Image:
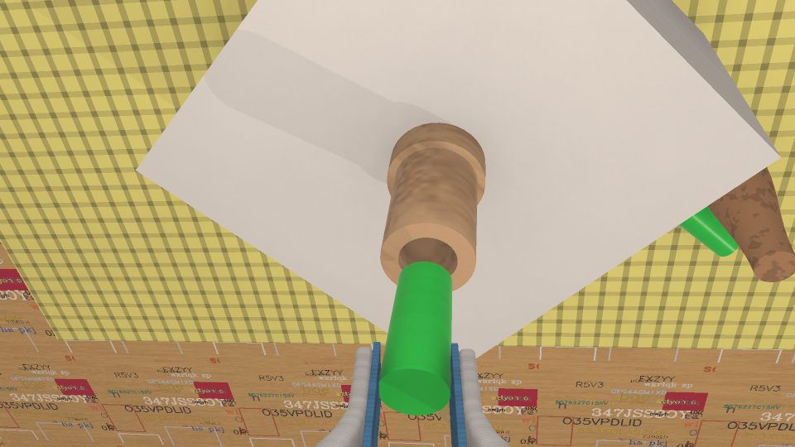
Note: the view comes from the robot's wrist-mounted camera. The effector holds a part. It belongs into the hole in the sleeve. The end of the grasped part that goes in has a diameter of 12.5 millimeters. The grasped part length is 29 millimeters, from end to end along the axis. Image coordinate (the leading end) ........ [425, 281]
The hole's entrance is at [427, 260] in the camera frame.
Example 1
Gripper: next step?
It's lined up and straight, so push it straight in.
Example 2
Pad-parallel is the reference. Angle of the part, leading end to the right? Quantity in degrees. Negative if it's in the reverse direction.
4.2
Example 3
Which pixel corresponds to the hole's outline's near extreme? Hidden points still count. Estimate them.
[430, 237]
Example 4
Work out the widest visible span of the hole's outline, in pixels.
60 px
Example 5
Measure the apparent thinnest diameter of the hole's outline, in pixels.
45 px
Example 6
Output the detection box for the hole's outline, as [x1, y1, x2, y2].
[398, 237, 457, 282]
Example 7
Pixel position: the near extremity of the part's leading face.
[427, 261]
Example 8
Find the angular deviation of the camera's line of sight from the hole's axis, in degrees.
41.3°
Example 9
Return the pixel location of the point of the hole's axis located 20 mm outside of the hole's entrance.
[420, 326]
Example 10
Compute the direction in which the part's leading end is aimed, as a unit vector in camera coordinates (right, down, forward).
[0.10, -0.62, 0.78]
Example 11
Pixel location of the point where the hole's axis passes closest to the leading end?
[425, 283]
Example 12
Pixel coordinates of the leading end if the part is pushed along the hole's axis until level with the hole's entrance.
[427, 259]
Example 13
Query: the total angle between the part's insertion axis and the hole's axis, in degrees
0.1°
